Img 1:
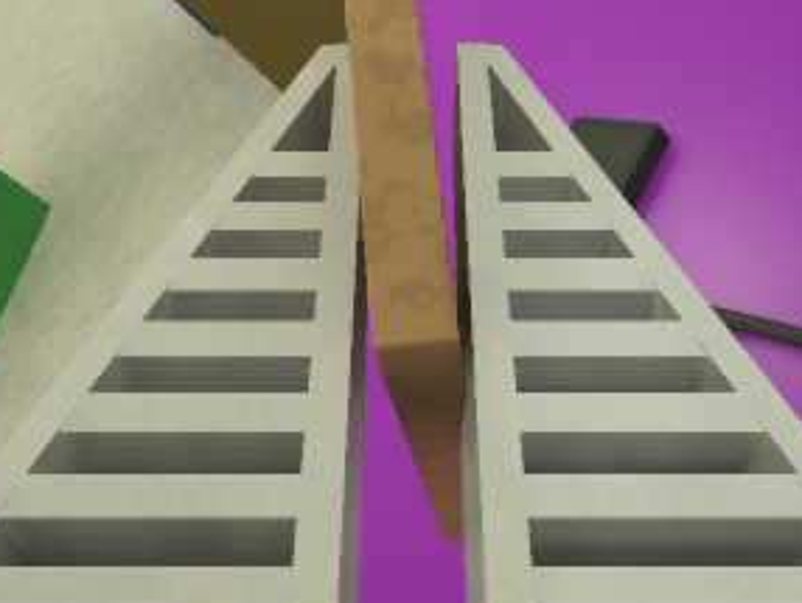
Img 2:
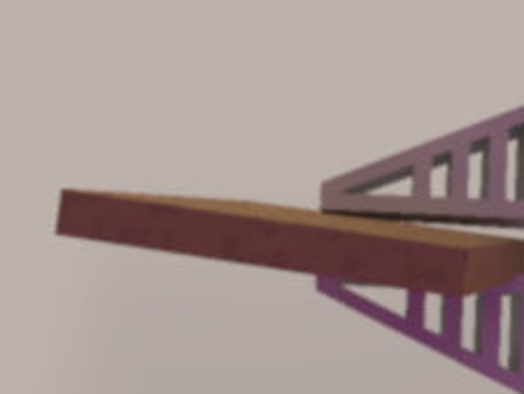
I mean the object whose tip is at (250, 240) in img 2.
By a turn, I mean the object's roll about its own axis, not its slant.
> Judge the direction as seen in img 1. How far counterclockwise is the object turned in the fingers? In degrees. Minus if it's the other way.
6
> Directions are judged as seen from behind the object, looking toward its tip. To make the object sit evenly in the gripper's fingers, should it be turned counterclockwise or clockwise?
Clockwise
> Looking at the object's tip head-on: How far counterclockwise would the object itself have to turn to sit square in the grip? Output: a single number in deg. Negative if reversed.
6
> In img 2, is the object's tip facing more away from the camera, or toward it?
Toward
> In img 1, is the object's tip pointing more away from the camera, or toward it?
Away
